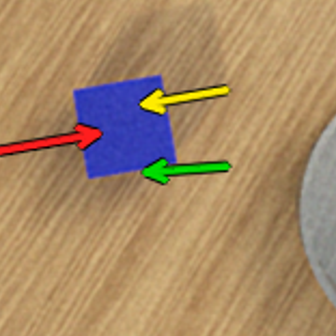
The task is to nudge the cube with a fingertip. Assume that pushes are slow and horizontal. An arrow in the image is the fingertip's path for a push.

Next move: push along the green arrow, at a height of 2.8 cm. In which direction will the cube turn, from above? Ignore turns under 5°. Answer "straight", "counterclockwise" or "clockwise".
clockwise
